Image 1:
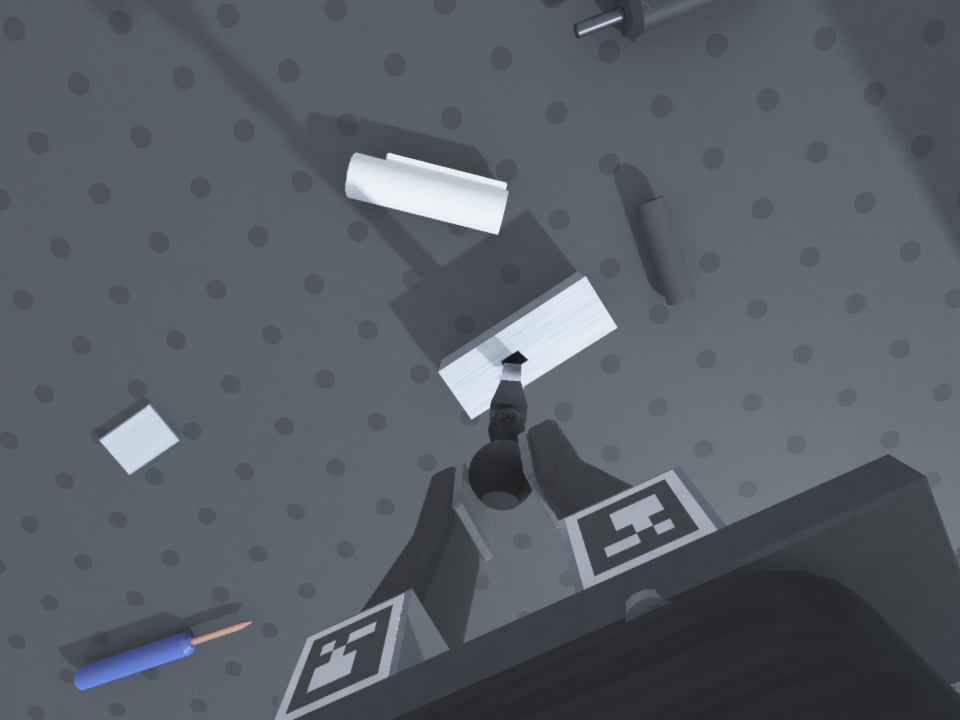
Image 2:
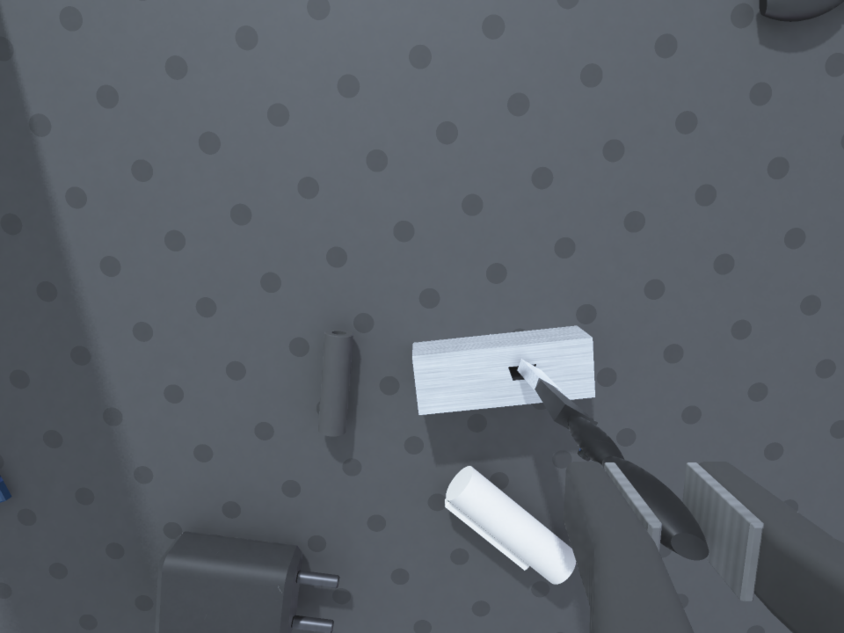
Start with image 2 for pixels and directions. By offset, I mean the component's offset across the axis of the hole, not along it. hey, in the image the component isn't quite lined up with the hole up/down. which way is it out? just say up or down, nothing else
up
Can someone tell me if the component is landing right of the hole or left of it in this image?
It's landing right of it.
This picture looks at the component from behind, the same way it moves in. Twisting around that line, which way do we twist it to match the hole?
Counterclockwise.
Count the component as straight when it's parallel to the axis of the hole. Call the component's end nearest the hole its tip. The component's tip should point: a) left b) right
b
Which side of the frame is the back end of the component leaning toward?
Right
